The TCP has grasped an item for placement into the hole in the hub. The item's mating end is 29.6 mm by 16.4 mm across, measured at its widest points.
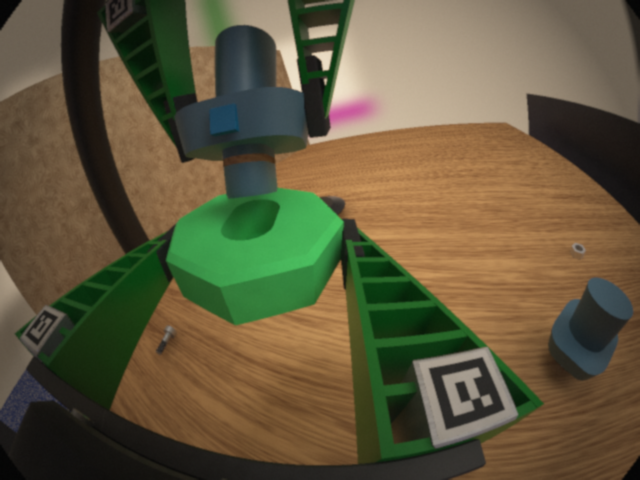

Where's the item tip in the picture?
(254, 194)
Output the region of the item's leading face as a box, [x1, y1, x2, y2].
[228, 191, 276, 198]
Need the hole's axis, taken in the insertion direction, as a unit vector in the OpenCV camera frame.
[0.00, 0.84, 0.54]
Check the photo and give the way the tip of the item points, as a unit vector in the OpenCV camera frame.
[0.08, 0.97, 0.23]
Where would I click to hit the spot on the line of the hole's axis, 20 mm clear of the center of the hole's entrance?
(244, 167)
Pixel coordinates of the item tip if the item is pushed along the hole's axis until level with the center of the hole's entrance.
(256, 213)
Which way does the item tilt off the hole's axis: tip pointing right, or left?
left
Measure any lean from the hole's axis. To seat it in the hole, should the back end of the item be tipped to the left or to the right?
left
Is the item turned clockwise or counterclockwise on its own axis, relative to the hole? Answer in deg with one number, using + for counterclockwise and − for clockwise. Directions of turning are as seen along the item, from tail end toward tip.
+1
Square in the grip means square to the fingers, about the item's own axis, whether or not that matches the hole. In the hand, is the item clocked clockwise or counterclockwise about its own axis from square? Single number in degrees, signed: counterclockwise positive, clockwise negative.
+9
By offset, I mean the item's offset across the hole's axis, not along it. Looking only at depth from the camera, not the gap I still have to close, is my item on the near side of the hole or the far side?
It's on the far side.
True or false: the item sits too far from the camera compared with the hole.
True
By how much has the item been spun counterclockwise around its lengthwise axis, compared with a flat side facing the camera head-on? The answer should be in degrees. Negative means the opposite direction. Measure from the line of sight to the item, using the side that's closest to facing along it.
-17
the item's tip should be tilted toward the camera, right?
no
